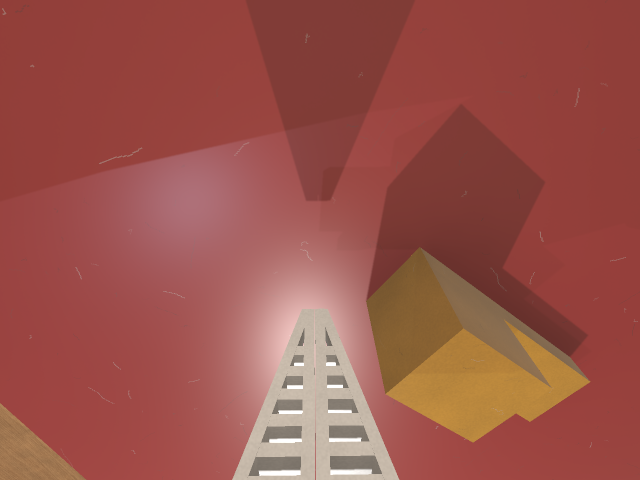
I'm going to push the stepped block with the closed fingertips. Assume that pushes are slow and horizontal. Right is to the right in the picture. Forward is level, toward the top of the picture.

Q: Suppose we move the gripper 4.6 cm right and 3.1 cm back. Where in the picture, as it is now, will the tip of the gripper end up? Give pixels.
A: (430, 374)

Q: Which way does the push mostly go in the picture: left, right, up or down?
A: right

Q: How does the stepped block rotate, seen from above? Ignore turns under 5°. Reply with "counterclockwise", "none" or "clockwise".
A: counterclockwise

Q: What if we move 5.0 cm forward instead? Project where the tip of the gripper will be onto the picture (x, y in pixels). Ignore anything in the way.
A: (313, 178)

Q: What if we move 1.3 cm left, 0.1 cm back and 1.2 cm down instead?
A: (279, 297)

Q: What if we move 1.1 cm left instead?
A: (283, 314)

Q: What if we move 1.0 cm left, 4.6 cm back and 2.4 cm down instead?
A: (294, 358)

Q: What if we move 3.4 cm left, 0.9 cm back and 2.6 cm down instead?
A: (235, 294)
